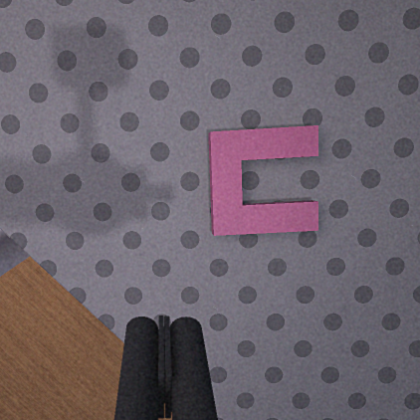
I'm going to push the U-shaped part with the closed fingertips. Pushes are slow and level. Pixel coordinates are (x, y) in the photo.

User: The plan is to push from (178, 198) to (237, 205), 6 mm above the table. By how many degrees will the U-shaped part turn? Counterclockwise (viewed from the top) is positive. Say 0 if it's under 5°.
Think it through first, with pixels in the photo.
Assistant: In the photo, it goes mostly right.
The center of mass is at (256, 181).
The push's line passes below the center of mass.
Pushing right, below the center of mass, turns it counterclockwise.
Answer: 20
